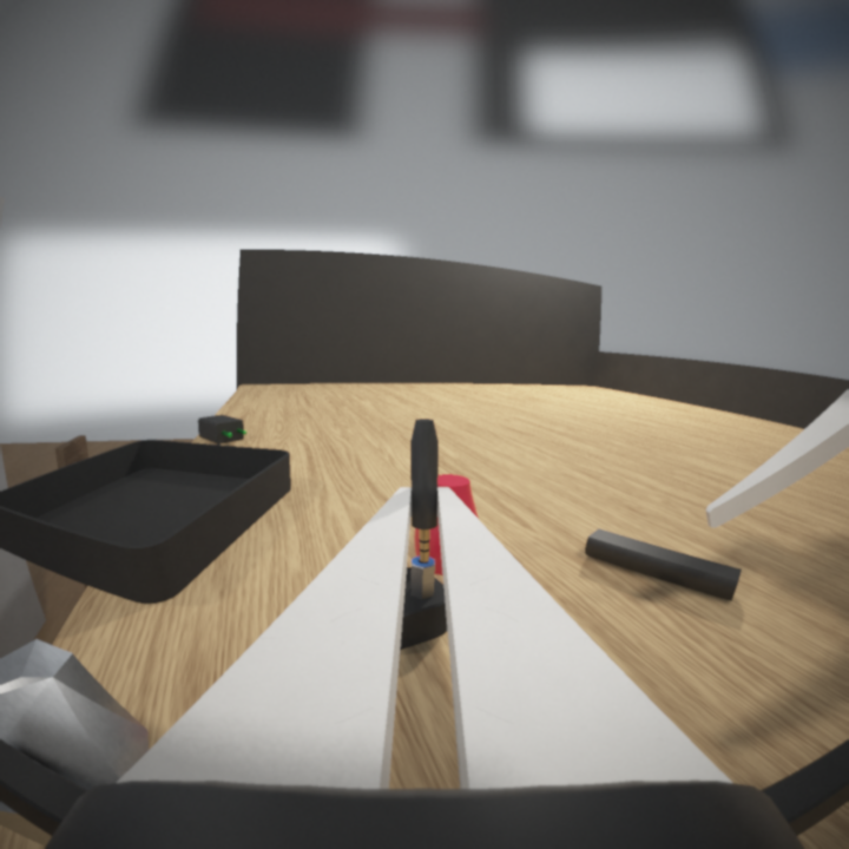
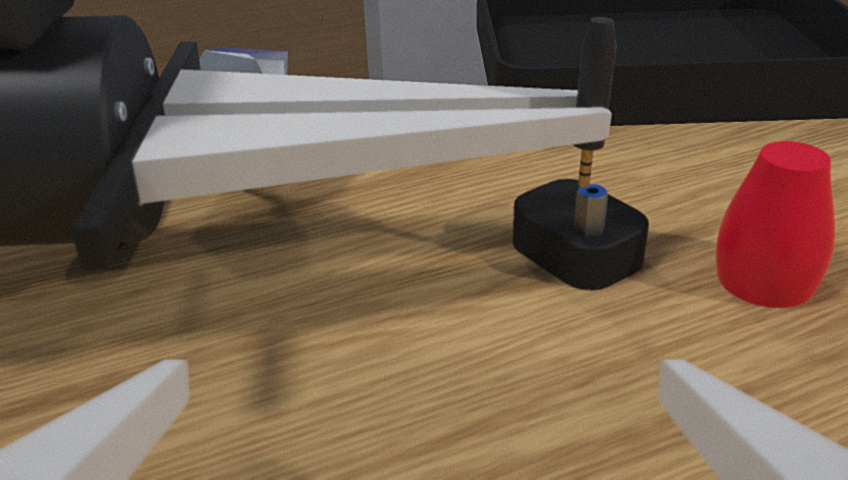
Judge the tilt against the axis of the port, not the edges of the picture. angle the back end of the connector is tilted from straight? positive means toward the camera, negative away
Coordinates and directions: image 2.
-3°

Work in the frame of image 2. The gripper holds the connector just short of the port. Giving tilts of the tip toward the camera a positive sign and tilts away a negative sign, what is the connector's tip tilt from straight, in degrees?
+3°

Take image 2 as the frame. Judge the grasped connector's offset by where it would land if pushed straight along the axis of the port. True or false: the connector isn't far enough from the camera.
True

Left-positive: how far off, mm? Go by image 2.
2.8 mm

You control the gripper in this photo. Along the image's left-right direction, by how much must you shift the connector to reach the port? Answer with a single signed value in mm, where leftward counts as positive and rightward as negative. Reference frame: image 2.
-2.8 mm

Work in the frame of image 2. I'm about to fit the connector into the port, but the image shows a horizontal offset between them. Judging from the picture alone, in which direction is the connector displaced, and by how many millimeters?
Left, 2.8 mm.
